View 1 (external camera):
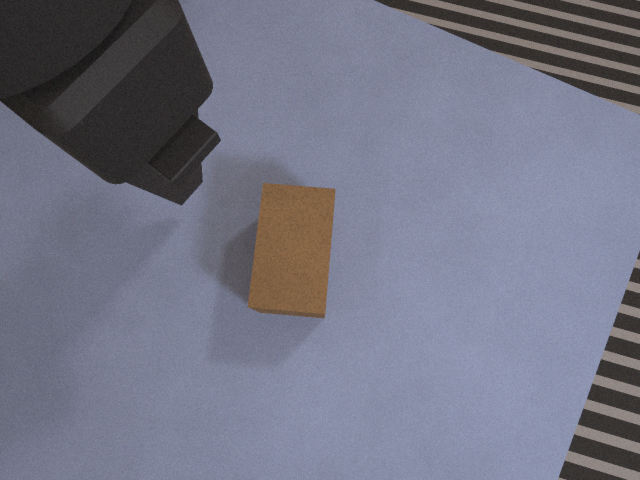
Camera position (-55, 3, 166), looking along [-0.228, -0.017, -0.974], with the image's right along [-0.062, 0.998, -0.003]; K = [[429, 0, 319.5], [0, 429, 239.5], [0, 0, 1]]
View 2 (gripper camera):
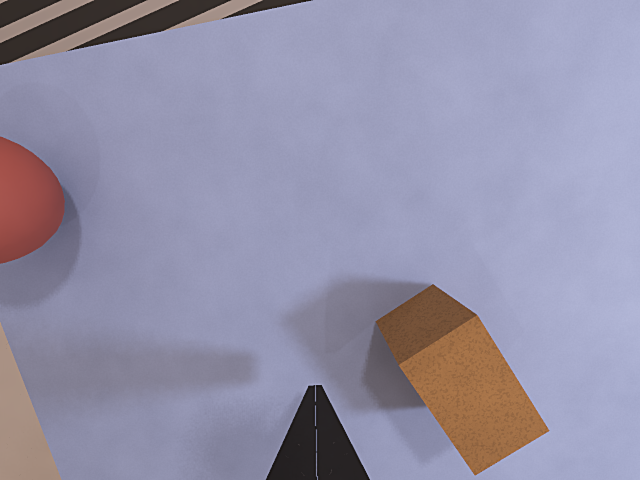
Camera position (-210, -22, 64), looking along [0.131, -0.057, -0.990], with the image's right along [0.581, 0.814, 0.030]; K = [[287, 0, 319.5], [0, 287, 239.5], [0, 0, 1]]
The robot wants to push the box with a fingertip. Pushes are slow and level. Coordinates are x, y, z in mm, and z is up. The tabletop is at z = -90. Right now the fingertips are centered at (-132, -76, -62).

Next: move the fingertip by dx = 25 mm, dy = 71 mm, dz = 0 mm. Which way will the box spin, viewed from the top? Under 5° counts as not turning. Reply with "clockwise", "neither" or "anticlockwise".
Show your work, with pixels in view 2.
The push goes from (315, 400) to (467, 356).
In view 2, it goes mostly right.
The center of mass is at (451, 369). Projected to the push's height, it's at (457, 376).
The push's line passes above the center of mass.
Pushing right, above the center of mass, turns it clockwise.
Answer: clockwise
